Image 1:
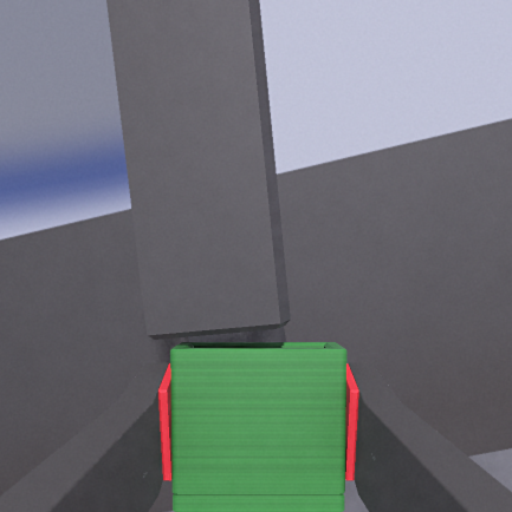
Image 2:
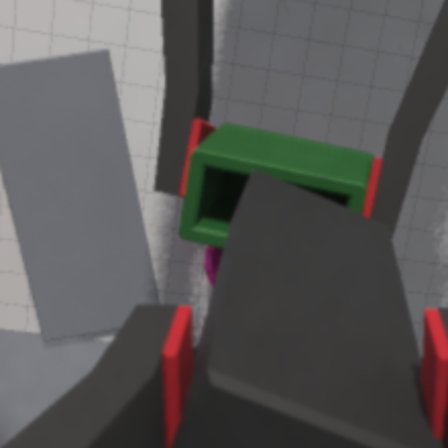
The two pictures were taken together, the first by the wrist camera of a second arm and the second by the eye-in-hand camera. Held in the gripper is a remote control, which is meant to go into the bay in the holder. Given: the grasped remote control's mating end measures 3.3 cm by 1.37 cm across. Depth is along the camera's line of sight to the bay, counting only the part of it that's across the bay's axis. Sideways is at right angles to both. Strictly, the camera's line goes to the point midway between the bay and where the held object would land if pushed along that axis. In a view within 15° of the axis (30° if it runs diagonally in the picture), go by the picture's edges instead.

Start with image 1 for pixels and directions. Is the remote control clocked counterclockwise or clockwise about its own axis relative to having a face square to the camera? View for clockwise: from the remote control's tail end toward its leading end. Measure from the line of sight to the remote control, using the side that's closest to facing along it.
Clockwise
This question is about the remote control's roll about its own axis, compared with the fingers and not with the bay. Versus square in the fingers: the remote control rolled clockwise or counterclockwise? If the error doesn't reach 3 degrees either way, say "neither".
Clockwise
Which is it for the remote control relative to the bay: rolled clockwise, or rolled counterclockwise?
Clockwise
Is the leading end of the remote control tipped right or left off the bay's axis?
Right
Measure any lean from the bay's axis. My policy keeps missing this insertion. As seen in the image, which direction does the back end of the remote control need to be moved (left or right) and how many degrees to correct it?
Right, 6 degrees
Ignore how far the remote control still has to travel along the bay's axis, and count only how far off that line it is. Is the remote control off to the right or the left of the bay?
It's off to the left.
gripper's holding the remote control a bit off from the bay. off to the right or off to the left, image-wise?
to the left
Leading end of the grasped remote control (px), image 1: (220, 332)
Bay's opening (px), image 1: (258, 345)
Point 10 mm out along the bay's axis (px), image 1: (258, 304)
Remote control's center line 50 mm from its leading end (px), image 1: (198, 124)
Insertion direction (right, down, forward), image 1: [0.00, 1.00, 0.10]
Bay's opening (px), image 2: (271, 212)
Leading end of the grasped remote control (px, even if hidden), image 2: (309, 222)
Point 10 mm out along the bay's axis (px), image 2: (264, 223)
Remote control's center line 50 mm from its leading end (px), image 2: (308, 295)
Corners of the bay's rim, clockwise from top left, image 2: (204, 167), (348, 197), (336, 257), (194, 227)
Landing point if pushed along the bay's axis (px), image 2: (311, 219)
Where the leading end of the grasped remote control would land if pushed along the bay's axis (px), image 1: (220, 345)
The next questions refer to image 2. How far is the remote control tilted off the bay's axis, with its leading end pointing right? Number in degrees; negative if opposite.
-6
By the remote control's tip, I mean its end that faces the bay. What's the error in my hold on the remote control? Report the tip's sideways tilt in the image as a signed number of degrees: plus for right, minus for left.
-6°
